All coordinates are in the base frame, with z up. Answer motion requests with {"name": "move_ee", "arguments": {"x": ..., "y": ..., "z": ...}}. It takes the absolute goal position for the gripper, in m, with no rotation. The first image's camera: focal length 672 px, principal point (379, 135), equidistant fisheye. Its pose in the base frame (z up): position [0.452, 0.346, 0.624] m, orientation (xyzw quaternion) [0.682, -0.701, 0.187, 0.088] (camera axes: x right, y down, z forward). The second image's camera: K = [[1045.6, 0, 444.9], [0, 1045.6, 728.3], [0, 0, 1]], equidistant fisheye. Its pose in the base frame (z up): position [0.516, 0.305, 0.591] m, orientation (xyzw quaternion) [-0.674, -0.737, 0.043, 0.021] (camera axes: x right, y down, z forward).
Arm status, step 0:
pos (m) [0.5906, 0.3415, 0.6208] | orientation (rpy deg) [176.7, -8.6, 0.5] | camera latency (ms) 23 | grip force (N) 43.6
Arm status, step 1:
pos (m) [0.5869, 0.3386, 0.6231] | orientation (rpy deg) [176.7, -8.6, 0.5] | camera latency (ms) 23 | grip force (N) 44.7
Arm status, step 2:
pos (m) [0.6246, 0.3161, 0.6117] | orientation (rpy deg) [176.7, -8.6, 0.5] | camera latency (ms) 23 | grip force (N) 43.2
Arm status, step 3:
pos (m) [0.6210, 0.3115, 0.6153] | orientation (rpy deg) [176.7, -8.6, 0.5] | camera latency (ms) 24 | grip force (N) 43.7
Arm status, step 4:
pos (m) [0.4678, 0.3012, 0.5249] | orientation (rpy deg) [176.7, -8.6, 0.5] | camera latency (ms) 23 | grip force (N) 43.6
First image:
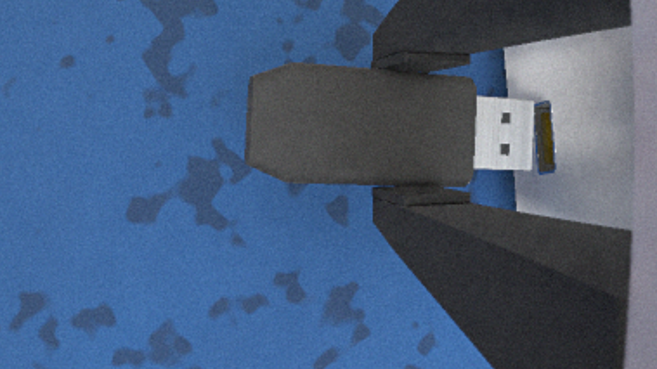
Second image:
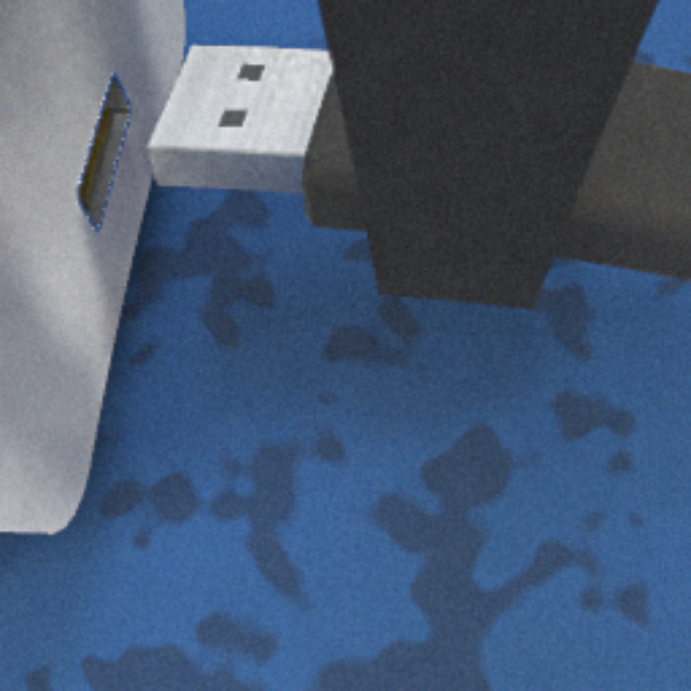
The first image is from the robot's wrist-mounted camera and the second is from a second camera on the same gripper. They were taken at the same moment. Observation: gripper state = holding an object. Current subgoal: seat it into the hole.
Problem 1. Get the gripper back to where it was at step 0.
{"name": "move_ee", "arguments": {"x": 0.5906, "y": 0.3415, "z": 0.6208}}
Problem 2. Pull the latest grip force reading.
43.6 N
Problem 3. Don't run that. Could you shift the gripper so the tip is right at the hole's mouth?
{"name": "move_ee", "arguments": {"x": 0.4680, "y": 0.2942, "z": 0.5206}}
